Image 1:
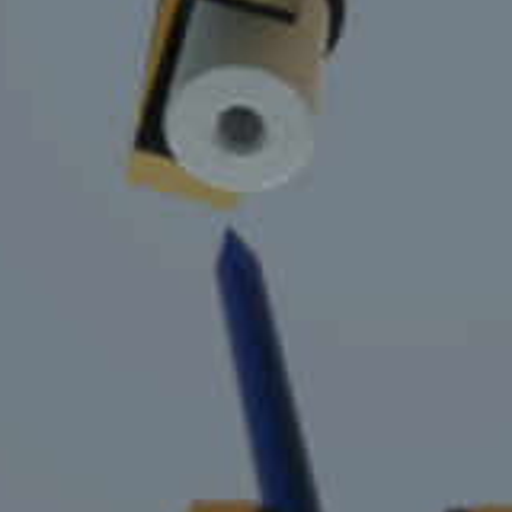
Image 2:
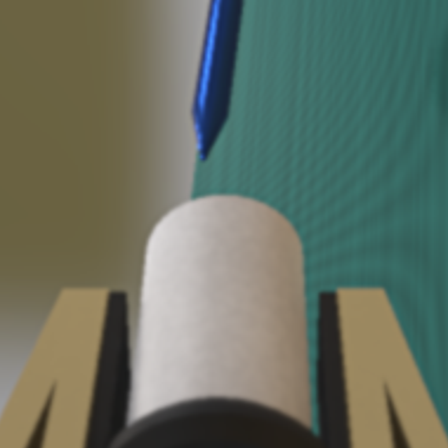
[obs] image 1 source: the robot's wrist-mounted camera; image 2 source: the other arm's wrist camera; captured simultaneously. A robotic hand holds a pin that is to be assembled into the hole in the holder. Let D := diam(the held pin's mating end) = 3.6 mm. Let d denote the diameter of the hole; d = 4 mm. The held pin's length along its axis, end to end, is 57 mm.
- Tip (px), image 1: [229, 230]
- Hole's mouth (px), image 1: [239, 129]
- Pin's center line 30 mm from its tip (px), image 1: [288, 495]
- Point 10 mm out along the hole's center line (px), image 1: [226, 195]
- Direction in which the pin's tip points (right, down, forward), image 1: [-0.22, -0.38, 0.90]
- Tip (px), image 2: [203, 159]
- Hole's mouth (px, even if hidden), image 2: [224, 254]
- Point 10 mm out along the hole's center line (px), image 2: [227, 176]
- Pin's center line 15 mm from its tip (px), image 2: [220, 42]
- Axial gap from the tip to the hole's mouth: 11.2 mm
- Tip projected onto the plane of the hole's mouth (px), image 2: [198, 245]
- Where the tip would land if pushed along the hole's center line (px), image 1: [243, 153]
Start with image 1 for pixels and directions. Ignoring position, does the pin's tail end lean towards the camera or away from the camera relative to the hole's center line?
Towards
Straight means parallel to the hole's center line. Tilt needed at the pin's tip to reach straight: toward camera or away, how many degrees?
Toward, 4°
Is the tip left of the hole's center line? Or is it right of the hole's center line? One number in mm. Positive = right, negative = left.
0.7
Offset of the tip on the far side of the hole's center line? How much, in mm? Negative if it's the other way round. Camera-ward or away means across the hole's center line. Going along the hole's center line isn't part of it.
2.3
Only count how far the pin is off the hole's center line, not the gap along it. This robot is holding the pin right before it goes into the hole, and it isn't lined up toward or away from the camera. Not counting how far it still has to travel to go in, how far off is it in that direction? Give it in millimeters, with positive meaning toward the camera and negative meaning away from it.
-2.3 mm
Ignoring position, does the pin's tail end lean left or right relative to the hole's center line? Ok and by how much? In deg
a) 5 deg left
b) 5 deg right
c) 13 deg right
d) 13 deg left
c
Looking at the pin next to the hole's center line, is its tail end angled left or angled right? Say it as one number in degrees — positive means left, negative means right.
-13
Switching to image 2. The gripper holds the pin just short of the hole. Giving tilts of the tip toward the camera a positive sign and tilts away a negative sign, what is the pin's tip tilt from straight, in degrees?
-13°
